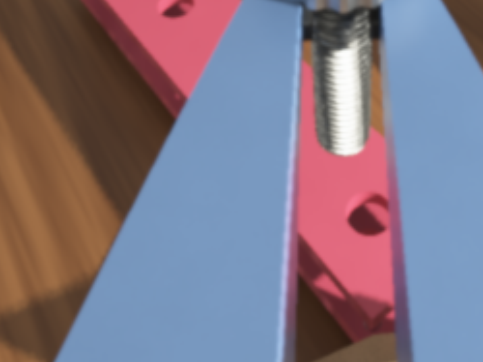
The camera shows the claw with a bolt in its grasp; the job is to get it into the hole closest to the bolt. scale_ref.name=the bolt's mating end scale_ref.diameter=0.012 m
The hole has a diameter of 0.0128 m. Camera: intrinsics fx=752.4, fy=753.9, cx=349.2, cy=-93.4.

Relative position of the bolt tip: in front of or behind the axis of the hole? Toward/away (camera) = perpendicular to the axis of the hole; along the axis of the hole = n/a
In front

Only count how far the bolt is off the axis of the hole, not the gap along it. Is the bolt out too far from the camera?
No

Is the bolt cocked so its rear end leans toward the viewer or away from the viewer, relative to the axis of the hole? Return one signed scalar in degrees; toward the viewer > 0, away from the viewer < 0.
0

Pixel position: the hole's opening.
(369, 213)

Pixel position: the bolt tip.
(342, 133)

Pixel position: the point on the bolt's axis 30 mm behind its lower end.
(341, 38)

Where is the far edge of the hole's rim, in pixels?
(369, 191)

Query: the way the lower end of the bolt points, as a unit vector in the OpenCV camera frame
[0.00, 0.78, 0.62]

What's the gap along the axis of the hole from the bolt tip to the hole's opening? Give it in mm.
53.9 mm

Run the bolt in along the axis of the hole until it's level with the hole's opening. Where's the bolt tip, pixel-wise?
(344, 256)

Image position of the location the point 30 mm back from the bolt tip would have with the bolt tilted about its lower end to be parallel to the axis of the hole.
(341, 38)
